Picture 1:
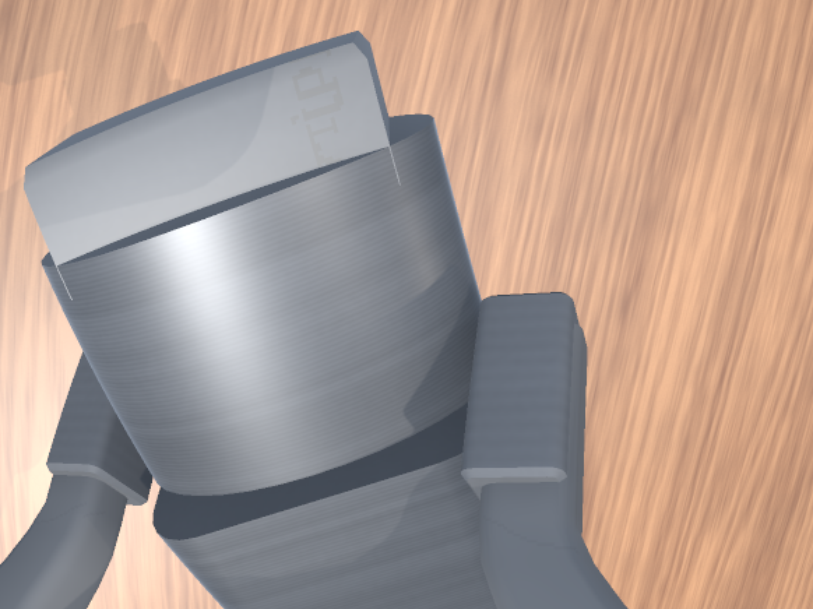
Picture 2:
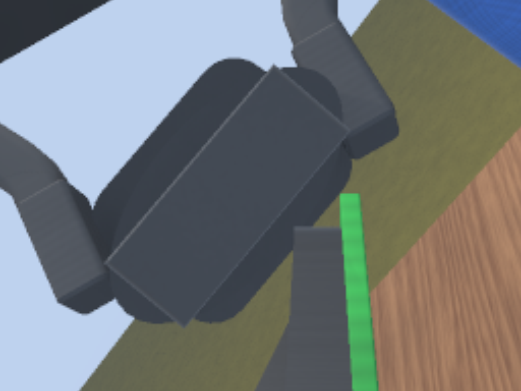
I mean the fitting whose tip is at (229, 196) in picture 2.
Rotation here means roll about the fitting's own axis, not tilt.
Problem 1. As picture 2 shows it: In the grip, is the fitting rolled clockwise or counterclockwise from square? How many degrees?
20° counterclockwise
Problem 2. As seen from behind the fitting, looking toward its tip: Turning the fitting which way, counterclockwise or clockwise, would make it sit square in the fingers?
counterclockwise
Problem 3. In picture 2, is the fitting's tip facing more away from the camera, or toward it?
toward
